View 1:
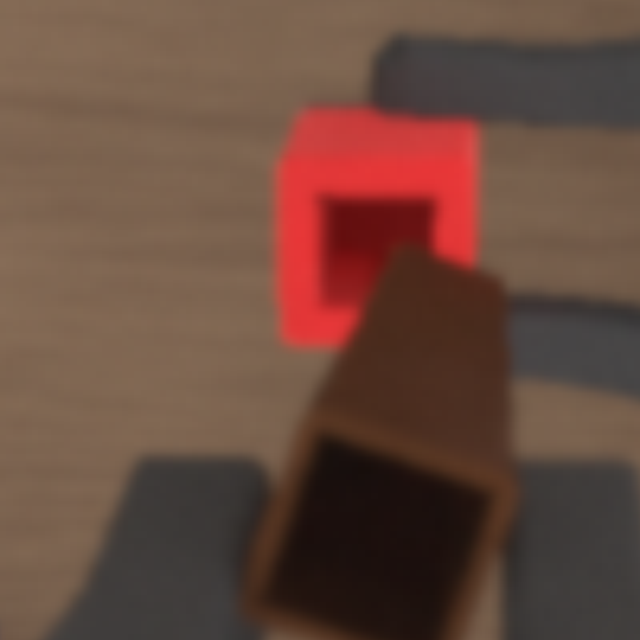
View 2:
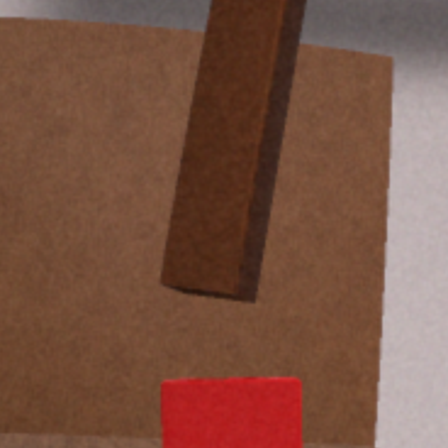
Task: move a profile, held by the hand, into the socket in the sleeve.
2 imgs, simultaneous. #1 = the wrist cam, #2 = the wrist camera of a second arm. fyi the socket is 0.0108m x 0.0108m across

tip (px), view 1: [433, 314]
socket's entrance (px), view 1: [376, 252]
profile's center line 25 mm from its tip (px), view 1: [425, 348]
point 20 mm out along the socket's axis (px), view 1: [364, 316]
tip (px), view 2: [208, 293]
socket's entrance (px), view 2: [228, 378]
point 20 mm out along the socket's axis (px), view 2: [225, 225]
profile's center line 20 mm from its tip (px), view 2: [234, 139]
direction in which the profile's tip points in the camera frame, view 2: [-0.16, 0.98, 0.06]
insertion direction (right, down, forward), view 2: [0.02, 1.00, 0.08]
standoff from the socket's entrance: 10.6 mm
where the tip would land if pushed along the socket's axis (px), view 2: [210, 379]
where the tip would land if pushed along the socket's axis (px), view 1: [436, 280]
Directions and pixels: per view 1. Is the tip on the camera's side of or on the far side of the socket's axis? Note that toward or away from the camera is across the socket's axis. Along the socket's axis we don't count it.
far side
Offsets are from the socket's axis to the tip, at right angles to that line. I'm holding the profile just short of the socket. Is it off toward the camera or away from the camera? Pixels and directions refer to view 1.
It's off away from the camera.
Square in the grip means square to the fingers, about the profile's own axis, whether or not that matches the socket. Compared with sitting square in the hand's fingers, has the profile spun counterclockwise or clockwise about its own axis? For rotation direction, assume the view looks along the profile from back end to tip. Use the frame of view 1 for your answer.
clockwise
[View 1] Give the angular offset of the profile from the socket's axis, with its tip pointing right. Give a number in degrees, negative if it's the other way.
1
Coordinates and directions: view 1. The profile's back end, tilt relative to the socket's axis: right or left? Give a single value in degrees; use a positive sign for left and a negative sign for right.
1
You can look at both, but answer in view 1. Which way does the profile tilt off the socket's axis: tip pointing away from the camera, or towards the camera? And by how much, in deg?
10° away
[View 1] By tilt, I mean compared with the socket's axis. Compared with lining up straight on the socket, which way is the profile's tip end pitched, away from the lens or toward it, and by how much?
Away from the lens, 10°
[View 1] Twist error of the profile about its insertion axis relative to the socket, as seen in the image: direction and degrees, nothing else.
clockwise 19°
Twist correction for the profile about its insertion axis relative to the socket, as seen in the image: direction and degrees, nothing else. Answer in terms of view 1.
counterclockwise 19°
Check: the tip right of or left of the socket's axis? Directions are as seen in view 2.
left
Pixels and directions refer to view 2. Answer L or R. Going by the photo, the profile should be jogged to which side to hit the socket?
R
